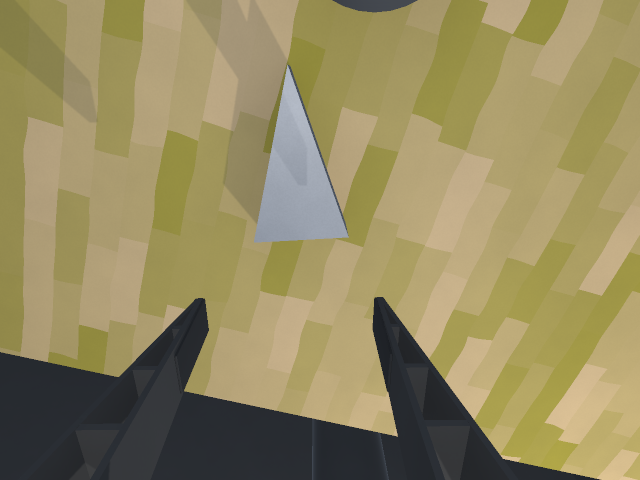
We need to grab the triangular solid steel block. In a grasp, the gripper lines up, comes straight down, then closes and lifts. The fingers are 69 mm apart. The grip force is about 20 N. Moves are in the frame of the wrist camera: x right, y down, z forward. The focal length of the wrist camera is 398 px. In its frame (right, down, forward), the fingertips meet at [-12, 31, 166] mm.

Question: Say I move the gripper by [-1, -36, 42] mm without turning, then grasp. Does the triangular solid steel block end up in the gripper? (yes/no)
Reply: yes

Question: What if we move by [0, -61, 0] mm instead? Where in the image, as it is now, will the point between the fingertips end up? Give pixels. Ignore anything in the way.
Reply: [290, 167]
